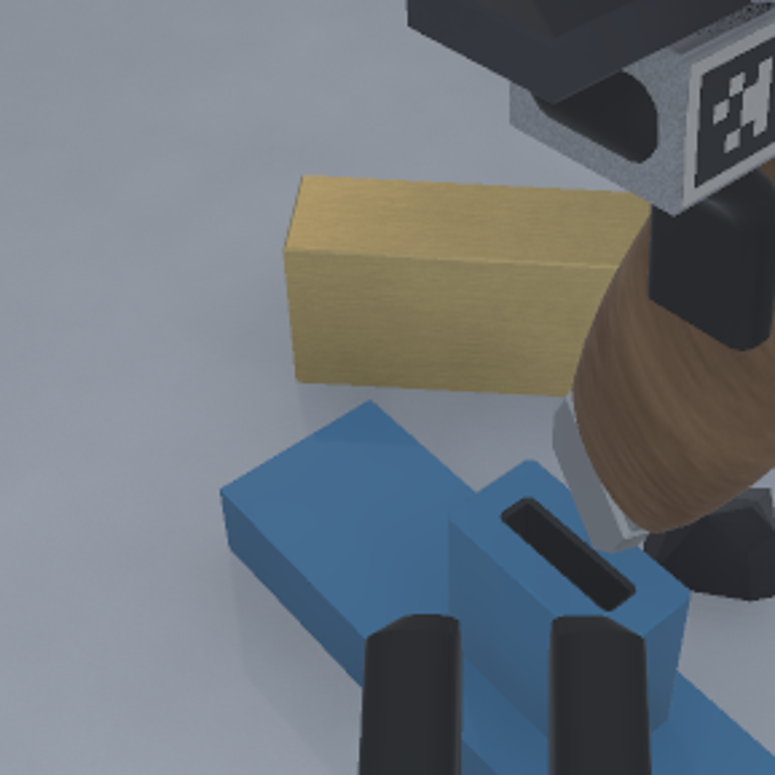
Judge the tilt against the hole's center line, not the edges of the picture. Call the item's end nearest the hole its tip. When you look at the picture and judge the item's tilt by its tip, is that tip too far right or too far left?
The tip is too far left.
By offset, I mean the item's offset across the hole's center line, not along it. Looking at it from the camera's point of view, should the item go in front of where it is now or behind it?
front
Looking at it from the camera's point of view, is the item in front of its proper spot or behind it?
behind
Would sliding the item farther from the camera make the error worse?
Yes
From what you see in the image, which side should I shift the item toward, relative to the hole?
The left
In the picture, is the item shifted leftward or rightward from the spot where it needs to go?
It's shifted rightward.
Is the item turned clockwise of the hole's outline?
Yes.
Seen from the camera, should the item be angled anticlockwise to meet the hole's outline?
Yes
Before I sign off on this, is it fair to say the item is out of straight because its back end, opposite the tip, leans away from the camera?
No
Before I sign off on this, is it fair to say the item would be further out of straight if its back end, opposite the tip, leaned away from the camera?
No
